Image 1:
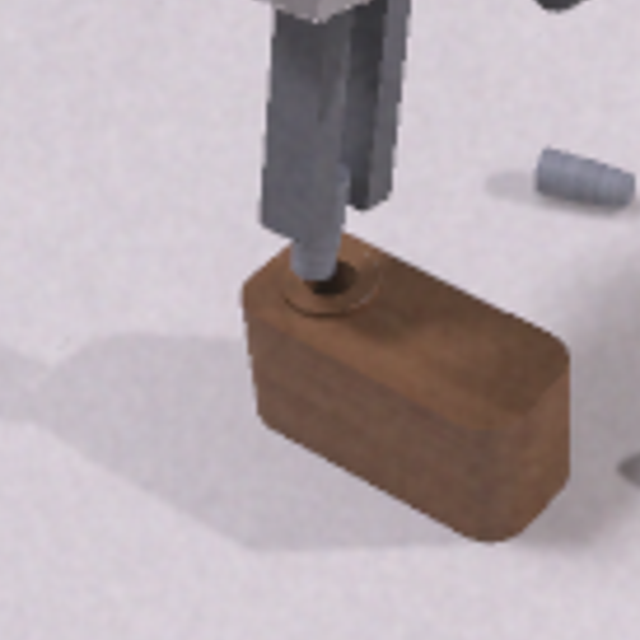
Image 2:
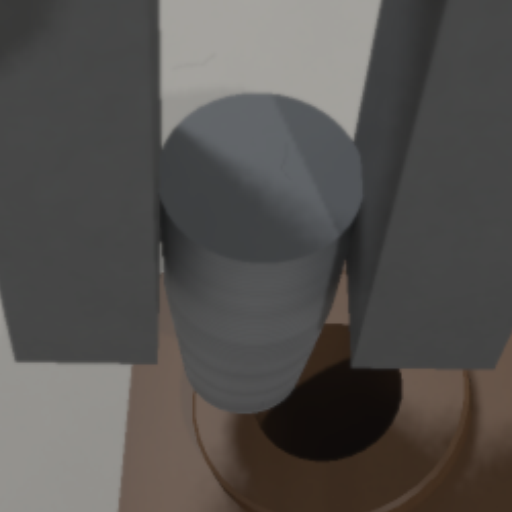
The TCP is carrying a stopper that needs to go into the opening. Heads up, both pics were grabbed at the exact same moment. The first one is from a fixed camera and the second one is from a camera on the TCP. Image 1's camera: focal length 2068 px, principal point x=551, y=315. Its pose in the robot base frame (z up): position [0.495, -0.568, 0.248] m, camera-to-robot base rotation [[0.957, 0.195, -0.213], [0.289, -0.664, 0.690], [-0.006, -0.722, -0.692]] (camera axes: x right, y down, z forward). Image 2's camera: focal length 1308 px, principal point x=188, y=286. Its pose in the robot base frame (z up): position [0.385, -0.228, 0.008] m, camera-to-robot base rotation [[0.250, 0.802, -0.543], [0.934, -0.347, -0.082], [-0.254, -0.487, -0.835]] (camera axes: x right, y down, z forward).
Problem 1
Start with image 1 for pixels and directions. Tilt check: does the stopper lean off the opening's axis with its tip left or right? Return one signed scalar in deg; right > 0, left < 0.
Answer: -10

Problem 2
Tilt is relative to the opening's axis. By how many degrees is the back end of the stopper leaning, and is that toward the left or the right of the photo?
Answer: 10°, toward the right.

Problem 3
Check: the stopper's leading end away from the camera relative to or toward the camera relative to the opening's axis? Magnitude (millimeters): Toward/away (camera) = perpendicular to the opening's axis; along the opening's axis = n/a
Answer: toward, 4 mm

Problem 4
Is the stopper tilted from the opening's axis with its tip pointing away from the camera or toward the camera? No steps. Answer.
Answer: toward

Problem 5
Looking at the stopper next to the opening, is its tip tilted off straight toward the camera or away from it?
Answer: Its tip is tilted off toward the camera.

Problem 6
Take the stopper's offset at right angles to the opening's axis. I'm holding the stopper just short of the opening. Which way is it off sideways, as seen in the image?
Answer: Left.

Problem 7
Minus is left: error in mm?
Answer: -4 mm
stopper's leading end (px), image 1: x=313, y=270
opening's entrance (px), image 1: x=330, y=277
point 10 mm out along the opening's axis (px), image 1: x=327, y=247
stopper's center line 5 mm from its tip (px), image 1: x=314, y=252
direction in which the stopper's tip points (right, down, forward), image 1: [-0.13, 0.85, 0.51]
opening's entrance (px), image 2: x=326, y=390
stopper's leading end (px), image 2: x=242, y=359
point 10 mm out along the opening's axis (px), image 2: x=305, y=337
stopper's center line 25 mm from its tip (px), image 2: x=259, y=189
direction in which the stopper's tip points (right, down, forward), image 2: [-0.01, 0.50, 0.86]
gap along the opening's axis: 7 mm
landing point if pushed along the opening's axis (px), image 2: x=260, y=395
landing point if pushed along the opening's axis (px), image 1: x=315, y=291

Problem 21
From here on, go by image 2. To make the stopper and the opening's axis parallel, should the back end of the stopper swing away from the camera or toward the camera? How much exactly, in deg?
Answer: away, 5°

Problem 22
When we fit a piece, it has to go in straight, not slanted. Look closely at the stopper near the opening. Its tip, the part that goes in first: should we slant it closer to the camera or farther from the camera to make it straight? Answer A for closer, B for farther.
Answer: A
